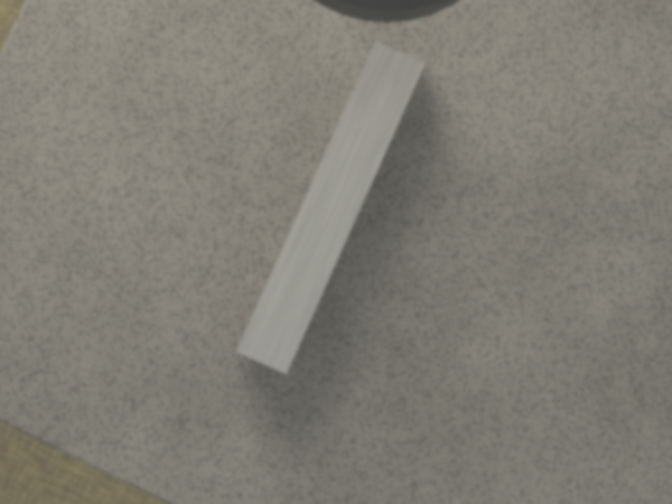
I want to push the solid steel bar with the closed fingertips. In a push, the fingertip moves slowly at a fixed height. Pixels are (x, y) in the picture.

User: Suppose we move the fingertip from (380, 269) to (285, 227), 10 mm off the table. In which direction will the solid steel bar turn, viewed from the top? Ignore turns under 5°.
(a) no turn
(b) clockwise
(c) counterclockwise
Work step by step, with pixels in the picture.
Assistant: In the picture, it goes mostly left.
The center of mass is at (331, 205).
The push's line passes below the center of mass.
Pushing left, below the center of mass, turns it clockwise.
Answer: b
